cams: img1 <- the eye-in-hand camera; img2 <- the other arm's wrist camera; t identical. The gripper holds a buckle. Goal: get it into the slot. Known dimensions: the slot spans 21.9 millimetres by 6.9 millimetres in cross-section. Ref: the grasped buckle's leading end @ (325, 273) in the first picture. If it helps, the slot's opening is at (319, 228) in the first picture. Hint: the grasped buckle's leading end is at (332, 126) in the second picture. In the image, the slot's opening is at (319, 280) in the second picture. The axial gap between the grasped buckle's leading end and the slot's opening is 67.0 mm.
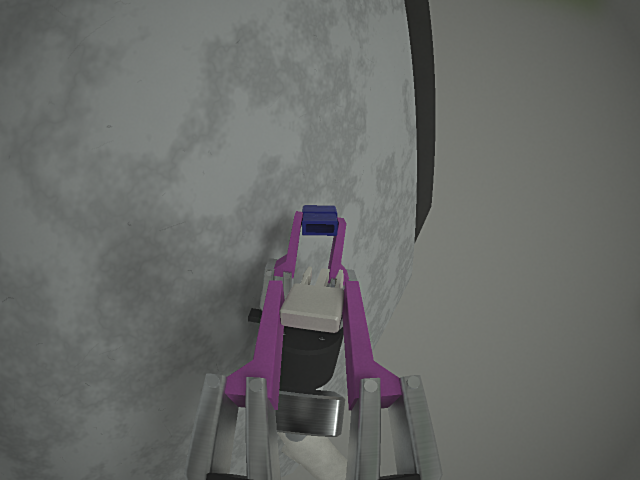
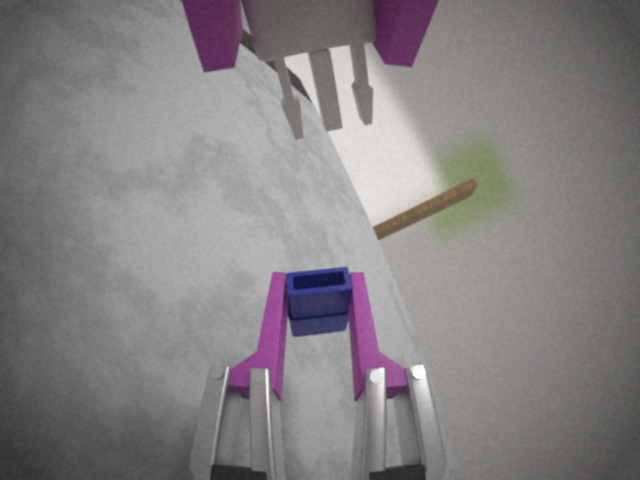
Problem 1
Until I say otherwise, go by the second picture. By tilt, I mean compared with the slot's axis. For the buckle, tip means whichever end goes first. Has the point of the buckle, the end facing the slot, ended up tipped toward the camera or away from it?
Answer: Away from it

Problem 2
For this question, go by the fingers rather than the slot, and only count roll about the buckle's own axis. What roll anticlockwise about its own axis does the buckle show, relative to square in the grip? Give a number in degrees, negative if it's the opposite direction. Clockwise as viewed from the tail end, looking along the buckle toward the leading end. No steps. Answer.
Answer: 0.0

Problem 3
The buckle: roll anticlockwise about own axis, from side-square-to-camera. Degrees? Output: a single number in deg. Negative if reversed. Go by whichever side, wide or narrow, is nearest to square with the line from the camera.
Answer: 6.2

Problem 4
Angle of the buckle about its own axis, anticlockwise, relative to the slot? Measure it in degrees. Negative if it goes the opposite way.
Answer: 0.0

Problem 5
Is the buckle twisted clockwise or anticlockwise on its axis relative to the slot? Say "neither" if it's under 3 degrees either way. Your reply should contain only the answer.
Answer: neither

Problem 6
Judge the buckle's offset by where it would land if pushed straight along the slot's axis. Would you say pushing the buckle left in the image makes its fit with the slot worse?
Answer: No

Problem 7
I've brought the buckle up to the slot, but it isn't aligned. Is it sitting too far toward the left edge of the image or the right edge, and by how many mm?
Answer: The right edge, 2.2 mm

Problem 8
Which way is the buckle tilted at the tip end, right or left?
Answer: Right

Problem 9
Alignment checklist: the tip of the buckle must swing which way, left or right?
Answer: left
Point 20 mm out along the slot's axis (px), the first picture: (320, 238)
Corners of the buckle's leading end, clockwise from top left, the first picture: (308, 266), (343, 269), (342, 279), (308, 275)
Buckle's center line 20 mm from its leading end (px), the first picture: (318, 293)
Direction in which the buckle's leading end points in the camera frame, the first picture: [0.18, -0.36, 0.91]
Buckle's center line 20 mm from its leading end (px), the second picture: (317, 46)
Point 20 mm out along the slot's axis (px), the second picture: (319, 249)
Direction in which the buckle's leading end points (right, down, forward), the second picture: [0.18, 0.64, 0.75]
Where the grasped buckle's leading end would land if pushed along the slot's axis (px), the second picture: (324, 282)
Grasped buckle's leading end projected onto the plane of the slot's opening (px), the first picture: (322, 230)

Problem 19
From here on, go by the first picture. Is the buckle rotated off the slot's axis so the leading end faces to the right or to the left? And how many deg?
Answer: 11.2 degrees right

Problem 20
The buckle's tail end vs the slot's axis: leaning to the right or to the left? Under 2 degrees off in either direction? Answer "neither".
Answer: Left
